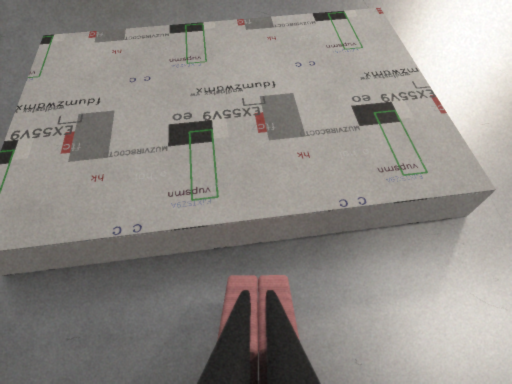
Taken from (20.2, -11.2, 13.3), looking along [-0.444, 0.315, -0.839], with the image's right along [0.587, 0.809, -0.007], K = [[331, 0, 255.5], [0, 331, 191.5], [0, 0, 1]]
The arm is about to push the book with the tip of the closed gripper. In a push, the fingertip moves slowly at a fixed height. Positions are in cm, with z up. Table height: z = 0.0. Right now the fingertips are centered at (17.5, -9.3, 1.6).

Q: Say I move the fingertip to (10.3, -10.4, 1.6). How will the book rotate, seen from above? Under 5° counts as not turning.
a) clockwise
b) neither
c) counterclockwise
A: a
